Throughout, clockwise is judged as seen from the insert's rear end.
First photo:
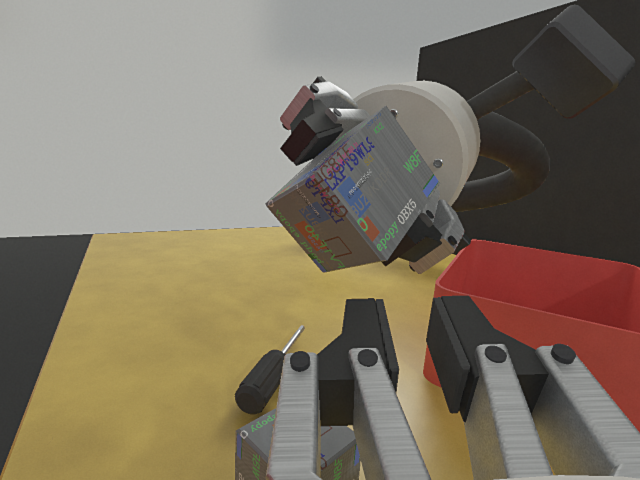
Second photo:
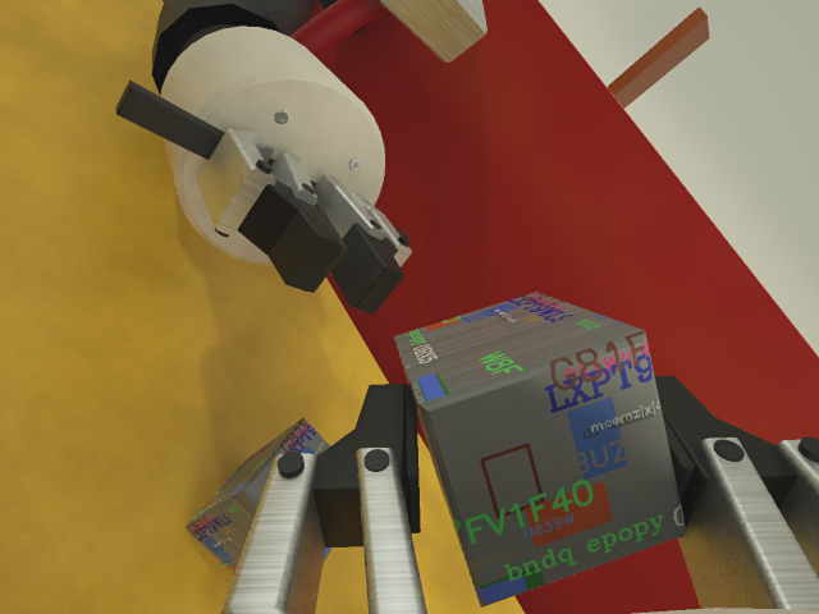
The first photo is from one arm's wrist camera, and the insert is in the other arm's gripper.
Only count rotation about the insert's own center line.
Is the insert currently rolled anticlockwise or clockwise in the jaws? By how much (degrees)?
15 degrees anticlockwise
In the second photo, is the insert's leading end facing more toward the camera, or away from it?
away
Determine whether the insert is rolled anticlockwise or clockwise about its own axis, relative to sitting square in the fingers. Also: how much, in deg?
15 degrees anticlockwise
